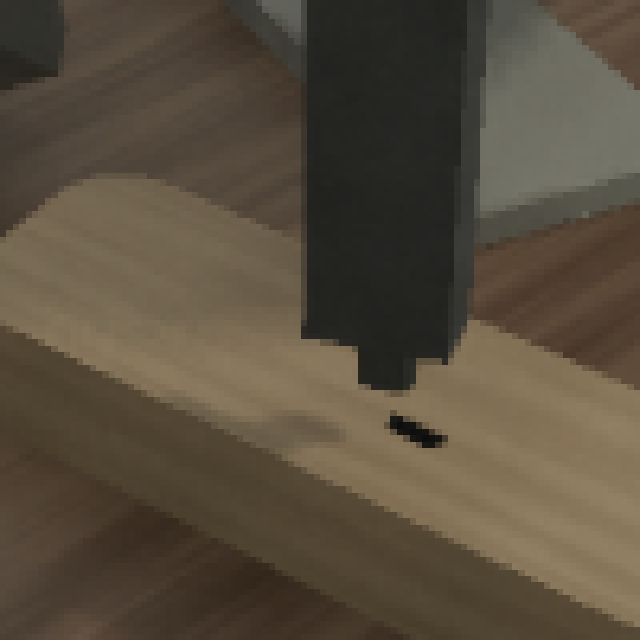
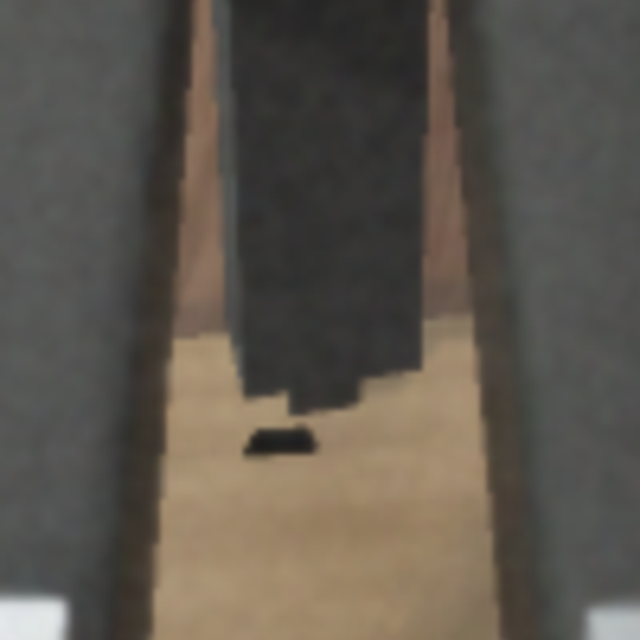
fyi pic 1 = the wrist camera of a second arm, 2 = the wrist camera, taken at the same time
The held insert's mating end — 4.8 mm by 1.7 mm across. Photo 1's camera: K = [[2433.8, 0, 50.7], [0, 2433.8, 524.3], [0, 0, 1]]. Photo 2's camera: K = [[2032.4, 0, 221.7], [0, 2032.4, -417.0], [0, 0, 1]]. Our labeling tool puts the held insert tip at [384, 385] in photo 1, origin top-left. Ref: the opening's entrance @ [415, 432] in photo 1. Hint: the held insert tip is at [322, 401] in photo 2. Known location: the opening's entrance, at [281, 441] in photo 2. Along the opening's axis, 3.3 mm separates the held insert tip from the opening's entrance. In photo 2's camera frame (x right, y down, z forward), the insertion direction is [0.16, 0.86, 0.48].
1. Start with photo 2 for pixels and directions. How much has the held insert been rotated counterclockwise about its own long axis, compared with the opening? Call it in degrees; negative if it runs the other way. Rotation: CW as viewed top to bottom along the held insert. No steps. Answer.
12.5

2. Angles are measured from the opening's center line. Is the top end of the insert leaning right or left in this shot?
Right.

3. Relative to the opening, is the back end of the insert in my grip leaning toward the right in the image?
Yes

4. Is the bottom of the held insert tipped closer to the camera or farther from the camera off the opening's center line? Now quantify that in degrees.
Farther, 1.3 degrees

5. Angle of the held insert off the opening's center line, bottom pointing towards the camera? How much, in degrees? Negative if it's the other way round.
-1.3

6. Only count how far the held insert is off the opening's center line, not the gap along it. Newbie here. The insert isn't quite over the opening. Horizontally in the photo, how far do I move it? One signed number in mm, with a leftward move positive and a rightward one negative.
+3.2 mm

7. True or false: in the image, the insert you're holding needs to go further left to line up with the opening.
True

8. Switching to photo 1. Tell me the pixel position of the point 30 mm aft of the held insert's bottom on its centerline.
[396, 36]

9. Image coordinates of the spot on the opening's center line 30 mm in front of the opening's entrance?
[480, 108]

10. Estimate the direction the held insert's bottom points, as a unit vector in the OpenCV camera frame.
[0.06, 0.77, 0.64]

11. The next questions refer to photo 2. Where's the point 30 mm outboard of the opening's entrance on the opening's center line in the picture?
[207, 105]

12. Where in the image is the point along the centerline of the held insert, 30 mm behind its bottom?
[319, 52]

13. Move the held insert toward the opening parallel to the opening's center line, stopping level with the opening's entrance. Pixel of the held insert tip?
[329, 435]

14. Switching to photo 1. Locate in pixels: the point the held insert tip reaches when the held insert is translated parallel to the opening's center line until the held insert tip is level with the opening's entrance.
[378, 417]
